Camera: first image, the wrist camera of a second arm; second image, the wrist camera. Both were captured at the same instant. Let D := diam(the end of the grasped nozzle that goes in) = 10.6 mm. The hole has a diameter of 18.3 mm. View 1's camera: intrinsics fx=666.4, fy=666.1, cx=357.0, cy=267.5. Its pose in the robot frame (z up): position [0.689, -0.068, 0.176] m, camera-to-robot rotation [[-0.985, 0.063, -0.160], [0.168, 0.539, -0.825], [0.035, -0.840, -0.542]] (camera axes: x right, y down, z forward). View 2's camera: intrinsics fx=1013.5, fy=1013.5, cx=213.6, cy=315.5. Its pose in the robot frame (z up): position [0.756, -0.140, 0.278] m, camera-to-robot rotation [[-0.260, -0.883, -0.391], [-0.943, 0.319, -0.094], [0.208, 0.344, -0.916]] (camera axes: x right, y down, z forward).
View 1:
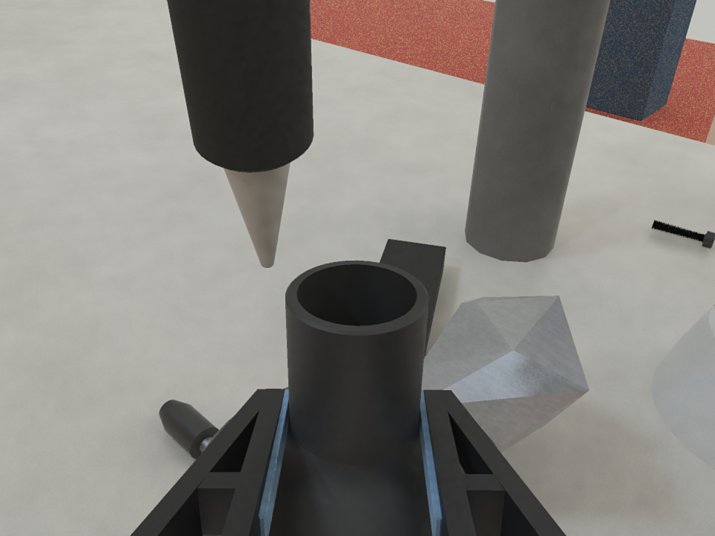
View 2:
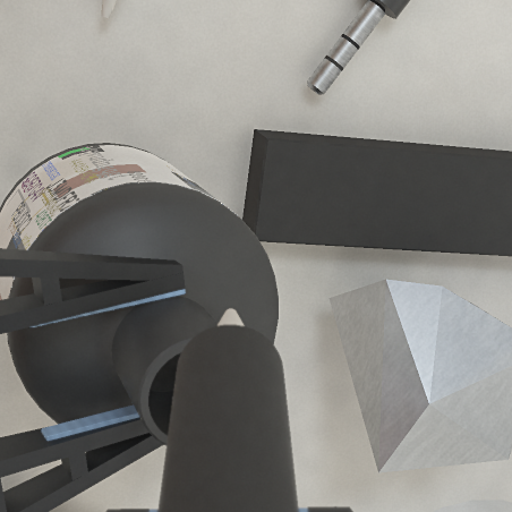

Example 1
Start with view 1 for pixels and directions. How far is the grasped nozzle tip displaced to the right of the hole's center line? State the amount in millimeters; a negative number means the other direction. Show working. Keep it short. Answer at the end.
Tip at [267, 263], hole at [356, 292]
Gap along the axis ≈ 1.0 mm
Pushed straight in, it lands at [267, 268]
Its miss has a component of 88.8 px left
Scale that way ≈ 6.37 px/mm
Offset = 88.8 / 6.37 = 13.9 mm
=> -13.9

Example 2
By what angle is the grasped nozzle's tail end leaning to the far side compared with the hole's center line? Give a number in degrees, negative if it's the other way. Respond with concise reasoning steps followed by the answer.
If it were straight, the grasped nozzle would be seen about 62° from end-on
It's seen about 45° from end-on
Its tail end leans 62 - 45 = 17° to the near side, so its tip points to the far side
=> -17

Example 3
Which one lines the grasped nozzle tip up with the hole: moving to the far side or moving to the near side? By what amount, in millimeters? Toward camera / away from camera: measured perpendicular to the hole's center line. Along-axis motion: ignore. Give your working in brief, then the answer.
View 1: tip at [267, 263], hole at [356, 292]
View 2: tip at [230, 314], hole at [198, 395]
Let g be the gap along the axis, d the offset away from view 1's camera, and s the offset to the right in view 1
s ≈ -13.9 mm
In view 1 it looks 4.4 mm out along the axis: 0.86 g + 0.51 d + 0.04 s = 4.4
In view 2 it looks 12.5 mm across the axis (right is positive): 0.93 d - 0.36 s = 12.5
Solving: g = 1.0 mm, d = 8.1 mm
=> 8.1 mm to the near side
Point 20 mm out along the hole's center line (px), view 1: [359, 168]
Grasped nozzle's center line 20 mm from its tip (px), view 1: [256, 163]
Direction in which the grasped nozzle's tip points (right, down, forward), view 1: [-0.02, 0.69, 0.72]
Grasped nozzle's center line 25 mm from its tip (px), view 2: [230, 374]
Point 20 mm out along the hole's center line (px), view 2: [231, 444]
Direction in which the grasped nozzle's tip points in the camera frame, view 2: [0.02, -0.36, 0.93]
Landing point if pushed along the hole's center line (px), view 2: [229, 312]

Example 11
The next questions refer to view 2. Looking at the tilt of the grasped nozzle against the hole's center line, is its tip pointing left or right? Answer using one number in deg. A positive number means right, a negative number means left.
17

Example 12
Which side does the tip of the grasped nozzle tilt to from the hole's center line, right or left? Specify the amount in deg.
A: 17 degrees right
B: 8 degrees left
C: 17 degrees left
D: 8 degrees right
A
